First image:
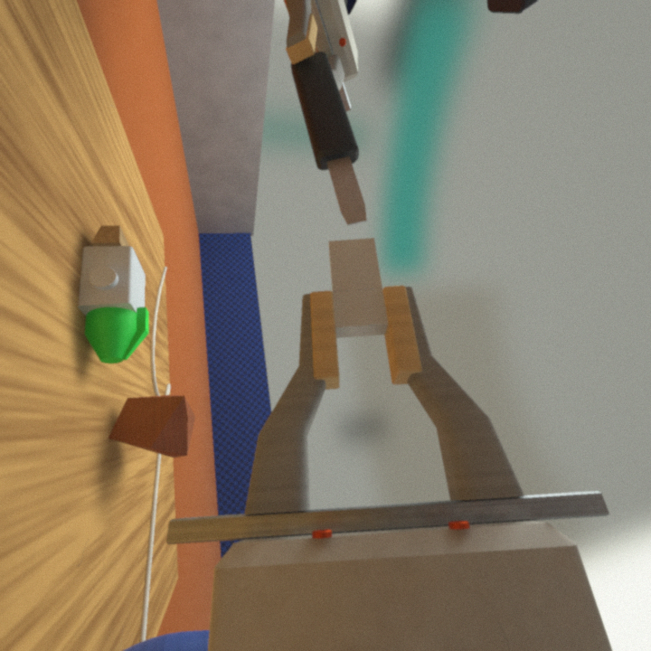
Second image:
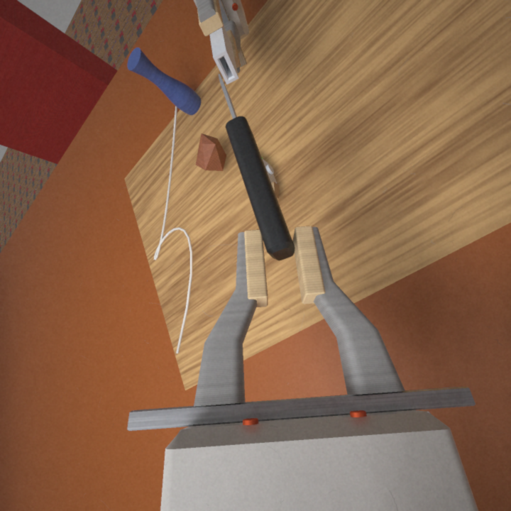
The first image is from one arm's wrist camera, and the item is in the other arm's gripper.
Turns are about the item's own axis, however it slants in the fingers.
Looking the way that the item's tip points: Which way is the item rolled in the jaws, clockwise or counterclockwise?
counterclockwise

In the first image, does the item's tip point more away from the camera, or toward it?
toward

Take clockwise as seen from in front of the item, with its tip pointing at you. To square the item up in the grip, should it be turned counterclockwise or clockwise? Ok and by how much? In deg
counterclockwise, 15°
